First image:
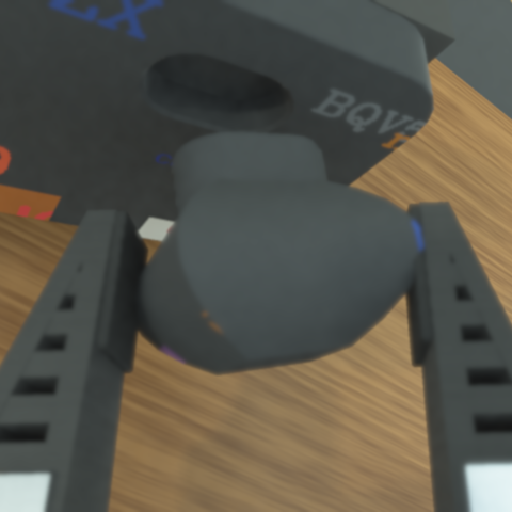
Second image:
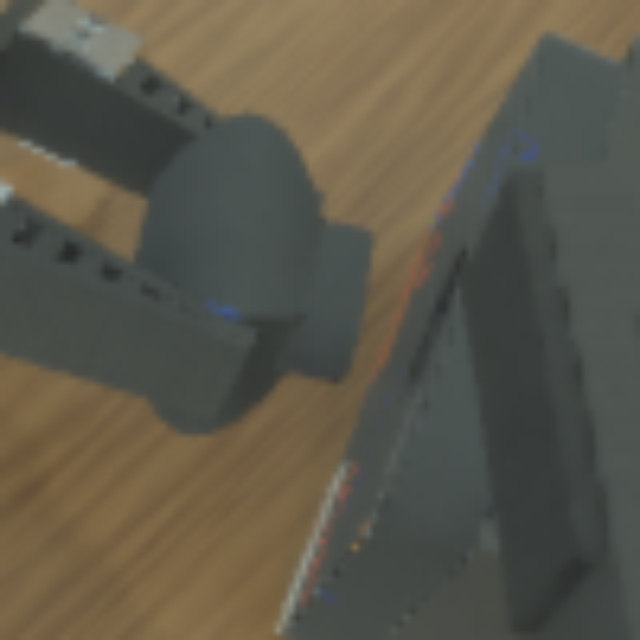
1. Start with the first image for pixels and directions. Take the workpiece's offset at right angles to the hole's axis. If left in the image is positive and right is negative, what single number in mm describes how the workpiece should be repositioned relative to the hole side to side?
+4.3 mm
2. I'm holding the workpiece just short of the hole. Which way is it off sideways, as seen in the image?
Right.
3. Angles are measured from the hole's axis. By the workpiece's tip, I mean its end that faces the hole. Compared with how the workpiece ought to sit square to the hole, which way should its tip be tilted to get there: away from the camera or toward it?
Away from the camera
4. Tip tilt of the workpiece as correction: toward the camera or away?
As correction, the tip should be tilted 8° away from the camera.
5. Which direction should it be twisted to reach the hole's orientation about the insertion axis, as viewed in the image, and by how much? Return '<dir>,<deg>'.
clockwise,8
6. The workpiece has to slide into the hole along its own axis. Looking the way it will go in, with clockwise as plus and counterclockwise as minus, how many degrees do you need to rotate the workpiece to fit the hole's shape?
+8°
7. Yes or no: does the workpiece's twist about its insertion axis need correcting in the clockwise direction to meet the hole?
Yes
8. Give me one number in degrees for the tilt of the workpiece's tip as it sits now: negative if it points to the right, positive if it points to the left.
+7°
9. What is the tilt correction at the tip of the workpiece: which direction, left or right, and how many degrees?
Right, 7°
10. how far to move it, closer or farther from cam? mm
farther, 1.0 mm
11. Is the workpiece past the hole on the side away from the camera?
No
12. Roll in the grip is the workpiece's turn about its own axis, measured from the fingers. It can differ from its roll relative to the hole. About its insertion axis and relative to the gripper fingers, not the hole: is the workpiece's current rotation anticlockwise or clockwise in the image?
clockwise
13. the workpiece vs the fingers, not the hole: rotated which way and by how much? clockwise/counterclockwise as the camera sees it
clockwise, 27°
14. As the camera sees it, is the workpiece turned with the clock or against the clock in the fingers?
with
